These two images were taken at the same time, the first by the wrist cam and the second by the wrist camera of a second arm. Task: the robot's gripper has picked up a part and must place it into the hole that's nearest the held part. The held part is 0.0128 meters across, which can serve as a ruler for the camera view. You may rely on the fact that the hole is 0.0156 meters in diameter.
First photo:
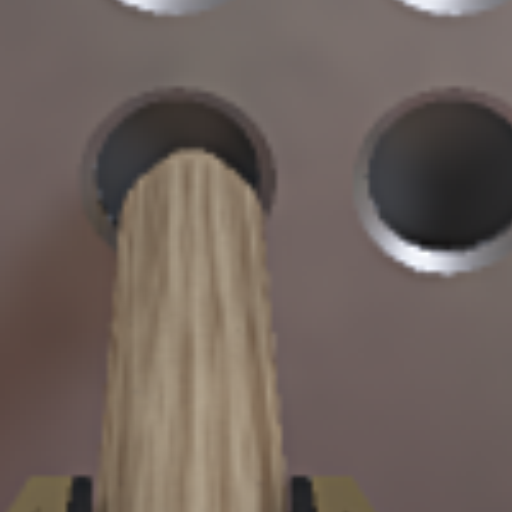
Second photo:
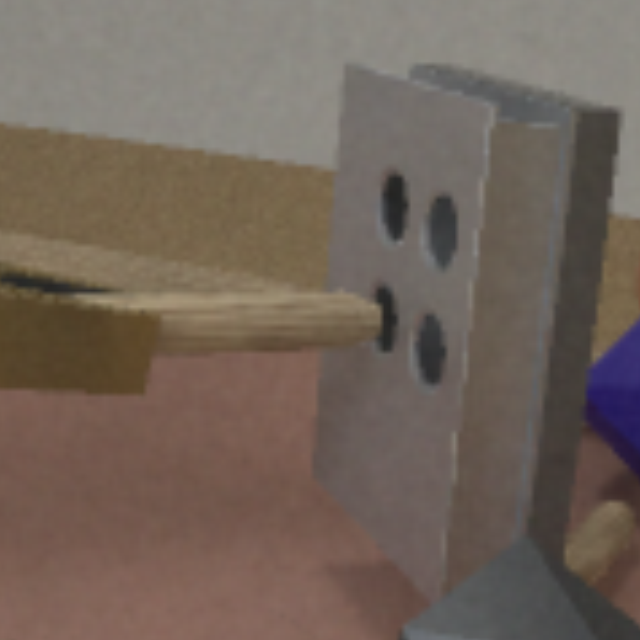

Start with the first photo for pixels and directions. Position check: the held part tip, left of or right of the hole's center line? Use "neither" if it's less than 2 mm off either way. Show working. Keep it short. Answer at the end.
Leading end at [191, 188], hole at [177, 181]
Gap along the axis ≈ 1.8 mm
Pushed straight in, it lands at [191, 180]
Its miss has a component of 14.2 px right
Scale that way ≈ 10.65 px/mm
Offset = 14.2 / 10.65 = 1.3 mm
Final answer: neither
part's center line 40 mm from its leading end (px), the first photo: [191, 436]
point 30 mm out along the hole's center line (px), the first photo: [174, 350]
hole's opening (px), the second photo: [380, 318]
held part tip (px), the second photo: [375, 319]
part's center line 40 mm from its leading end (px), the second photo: [201, 323]
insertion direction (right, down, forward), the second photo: [0.91, -0.04, 0.42]
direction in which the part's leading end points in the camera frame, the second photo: [0.91, -0.04, 0.42]
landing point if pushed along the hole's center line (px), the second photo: [382, 319]
